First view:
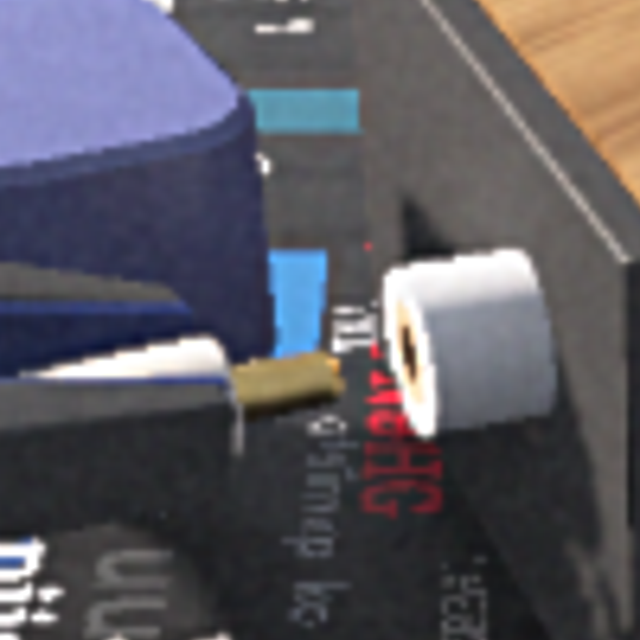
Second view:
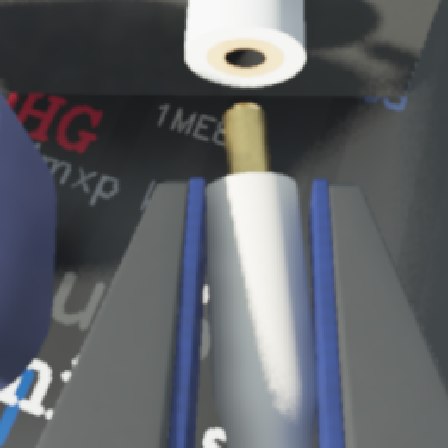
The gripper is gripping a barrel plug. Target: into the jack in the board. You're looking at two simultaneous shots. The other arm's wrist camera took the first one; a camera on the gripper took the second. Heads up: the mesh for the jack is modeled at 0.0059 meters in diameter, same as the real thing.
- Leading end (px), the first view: (334, 375)
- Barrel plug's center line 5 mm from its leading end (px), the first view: (283, 386)
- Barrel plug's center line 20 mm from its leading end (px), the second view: (256, 264)
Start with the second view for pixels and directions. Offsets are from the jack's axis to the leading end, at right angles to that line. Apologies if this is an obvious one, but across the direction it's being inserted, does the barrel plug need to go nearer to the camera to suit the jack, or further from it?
nearer
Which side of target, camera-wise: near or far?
Far.
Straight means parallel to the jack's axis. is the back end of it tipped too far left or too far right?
right
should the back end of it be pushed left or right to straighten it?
left
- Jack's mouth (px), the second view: (245, 58)
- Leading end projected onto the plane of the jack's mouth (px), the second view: (245, 62)
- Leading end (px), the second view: (243, 110)
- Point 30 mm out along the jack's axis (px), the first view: (89, 405)
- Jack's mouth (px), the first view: (409, 352)
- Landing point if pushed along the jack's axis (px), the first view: (409, 362)
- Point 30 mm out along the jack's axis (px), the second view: (240, 286)
